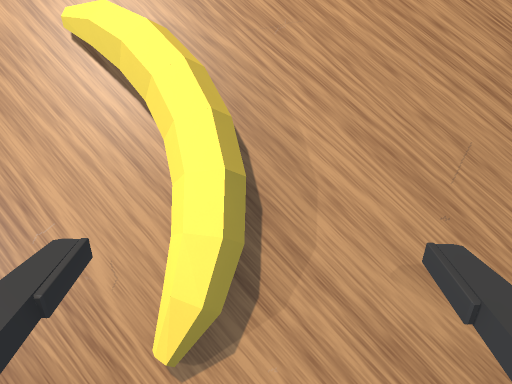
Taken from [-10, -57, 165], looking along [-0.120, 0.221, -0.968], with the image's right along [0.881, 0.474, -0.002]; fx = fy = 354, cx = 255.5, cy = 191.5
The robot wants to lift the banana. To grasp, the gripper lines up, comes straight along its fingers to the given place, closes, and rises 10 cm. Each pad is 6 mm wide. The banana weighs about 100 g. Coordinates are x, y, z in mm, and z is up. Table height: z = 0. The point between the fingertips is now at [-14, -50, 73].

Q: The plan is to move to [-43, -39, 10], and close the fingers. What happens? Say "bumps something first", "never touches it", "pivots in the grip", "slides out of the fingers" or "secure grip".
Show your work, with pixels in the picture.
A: Open fingertips: [115, 210] and [307, 213]
Their height above the table: 10 mm
Way in: clear.
The fingers overlap it by 24 mm from their tips.
Width at the pads: 31 mm
Once gripped, the pads press on it head-on.
Weight: about 100 g
Center of mass: [175, 136]
The pads can hold that.
Answer: secure grip
